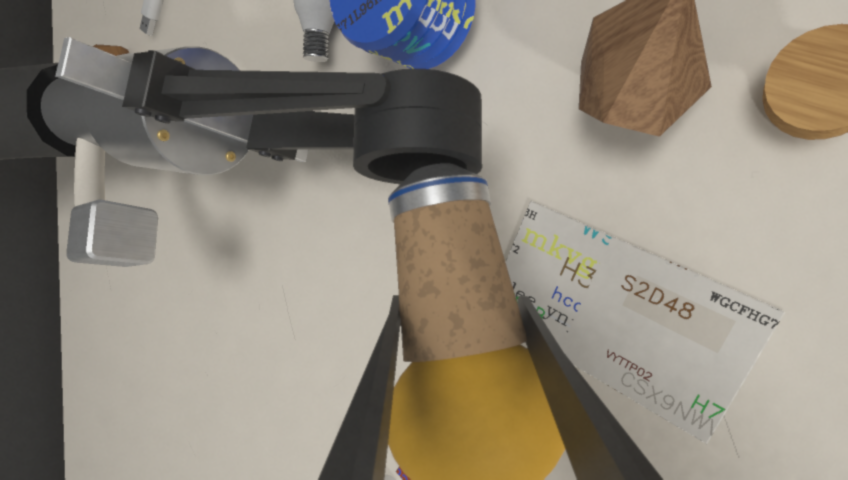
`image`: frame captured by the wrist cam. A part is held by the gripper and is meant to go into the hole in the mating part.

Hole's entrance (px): (417, 168)
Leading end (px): (433, 171)
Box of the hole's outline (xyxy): [367, 152, 467, 181]
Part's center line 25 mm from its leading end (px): (447, 248)
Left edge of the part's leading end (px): (411, 174)
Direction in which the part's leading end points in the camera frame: [-0.16, -0.98, 0.14]
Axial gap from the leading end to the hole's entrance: 2.0 mm
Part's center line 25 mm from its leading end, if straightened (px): (433, 249)
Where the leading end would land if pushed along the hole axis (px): (433, 165)
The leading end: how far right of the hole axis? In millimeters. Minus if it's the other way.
5.2
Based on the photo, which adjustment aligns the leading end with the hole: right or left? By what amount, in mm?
5.2 mm left
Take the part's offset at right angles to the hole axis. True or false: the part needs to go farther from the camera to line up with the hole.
True
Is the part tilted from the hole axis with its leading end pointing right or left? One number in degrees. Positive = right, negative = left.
-10
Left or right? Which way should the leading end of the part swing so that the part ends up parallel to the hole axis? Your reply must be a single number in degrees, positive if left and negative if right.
-10
